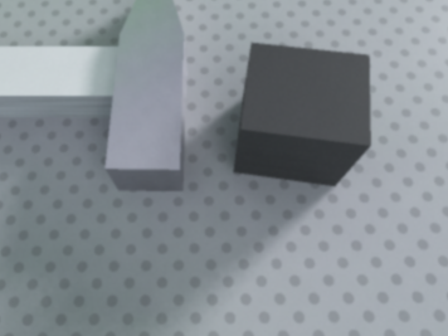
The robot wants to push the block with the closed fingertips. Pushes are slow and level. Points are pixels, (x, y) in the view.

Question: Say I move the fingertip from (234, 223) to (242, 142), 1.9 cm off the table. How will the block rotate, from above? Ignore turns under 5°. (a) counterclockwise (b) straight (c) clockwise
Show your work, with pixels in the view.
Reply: In the view, it goes mostly up.
The center of mass is at (295, 118). Projected to the push's height, it's at (293, 122).
The push's line passes left of the center of mass.
Pushing up, left of the center of mass, turns it clockwise.
Answer: c
